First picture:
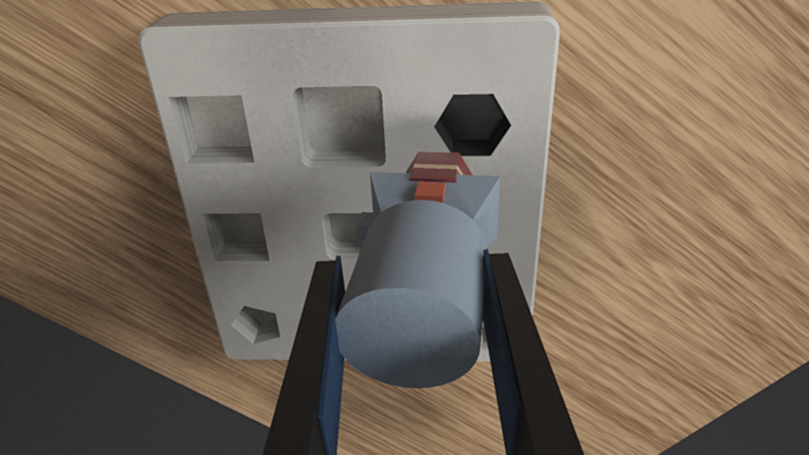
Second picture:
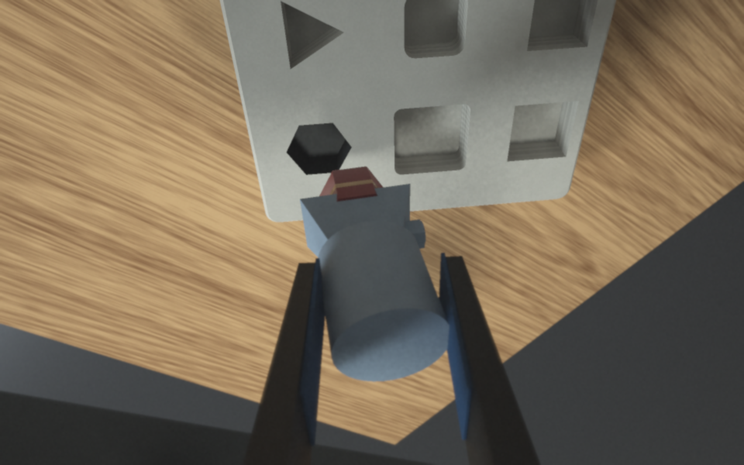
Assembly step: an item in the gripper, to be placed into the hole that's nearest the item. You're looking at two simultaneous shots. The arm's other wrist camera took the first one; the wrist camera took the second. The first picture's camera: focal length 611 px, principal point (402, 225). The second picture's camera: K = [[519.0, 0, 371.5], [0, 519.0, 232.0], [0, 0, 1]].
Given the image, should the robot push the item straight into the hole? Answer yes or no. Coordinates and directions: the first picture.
No. Swing the item's rear end 6° right, pivoting on its leading end. Shift the item 10 mm right and 2 mm closer to the camera. Then slide it straight in.
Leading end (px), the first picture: (439, 181)
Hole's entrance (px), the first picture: (472, 126)
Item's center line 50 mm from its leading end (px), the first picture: (414, 298)
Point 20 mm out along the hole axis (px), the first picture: (475, 154)
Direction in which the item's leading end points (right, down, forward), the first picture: [0.15, -0.54, 0.83]
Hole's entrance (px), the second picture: (319, 149)
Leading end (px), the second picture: (351, 192)
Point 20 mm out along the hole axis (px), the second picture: (319, 179)
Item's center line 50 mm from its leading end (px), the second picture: (381, 307)
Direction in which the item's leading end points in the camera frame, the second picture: [-0.18, -0.62, 0.76]
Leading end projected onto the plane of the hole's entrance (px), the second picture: (346, 142)
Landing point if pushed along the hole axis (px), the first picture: (439, 133)
